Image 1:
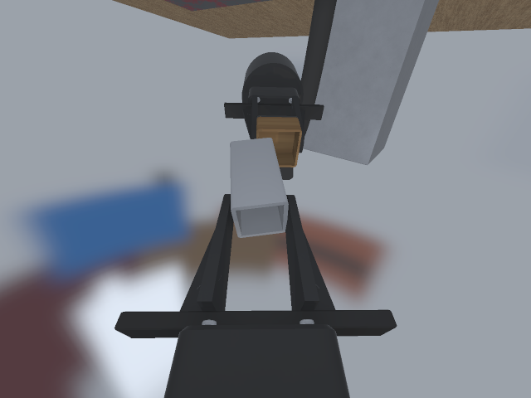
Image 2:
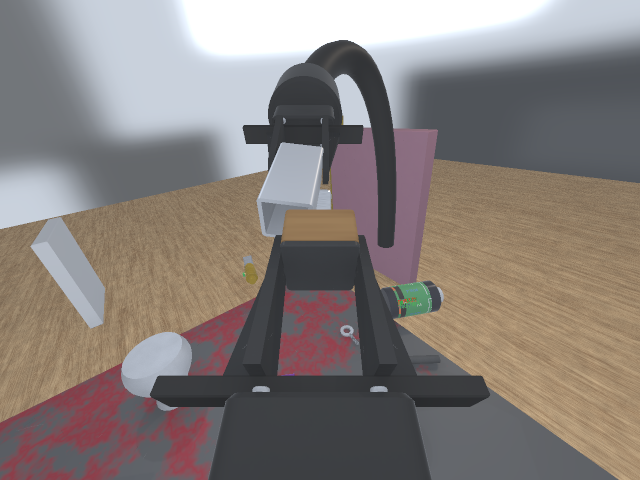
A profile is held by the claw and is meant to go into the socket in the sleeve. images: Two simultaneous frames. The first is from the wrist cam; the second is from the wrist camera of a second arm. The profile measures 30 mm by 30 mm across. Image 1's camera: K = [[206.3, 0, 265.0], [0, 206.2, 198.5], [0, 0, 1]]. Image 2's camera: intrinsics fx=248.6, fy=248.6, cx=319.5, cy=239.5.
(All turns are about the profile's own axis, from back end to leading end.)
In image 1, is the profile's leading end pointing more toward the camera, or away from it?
Away
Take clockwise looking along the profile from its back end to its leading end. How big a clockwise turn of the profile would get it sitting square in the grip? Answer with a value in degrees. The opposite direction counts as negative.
4
